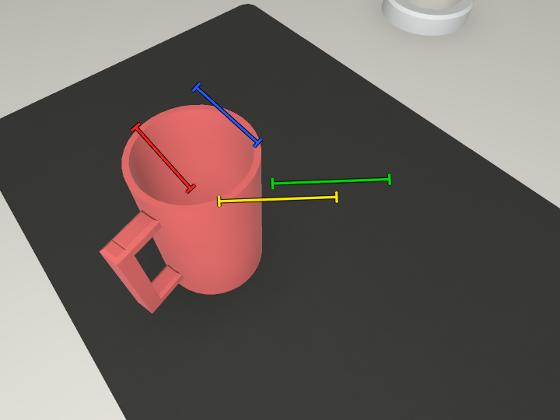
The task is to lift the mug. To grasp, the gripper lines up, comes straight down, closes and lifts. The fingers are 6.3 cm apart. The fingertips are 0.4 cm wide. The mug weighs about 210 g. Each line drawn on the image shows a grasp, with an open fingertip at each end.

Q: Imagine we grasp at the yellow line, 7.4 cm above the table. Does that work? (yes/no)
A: yes
